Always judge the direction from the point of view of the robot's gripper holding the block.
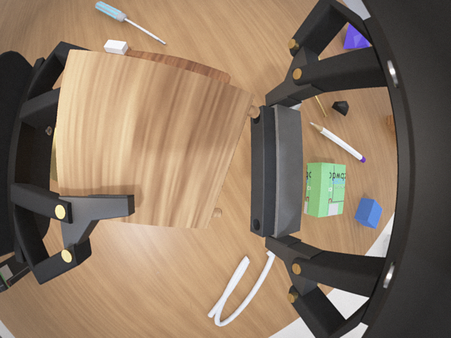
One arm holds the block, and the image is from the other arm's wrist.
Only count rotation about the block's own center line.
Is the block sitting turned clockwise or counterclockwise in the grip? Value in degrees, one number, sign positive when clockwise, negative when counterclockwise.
32
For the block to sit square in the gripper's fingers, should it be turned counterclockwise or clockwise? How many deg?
32 degrees counterclockwise
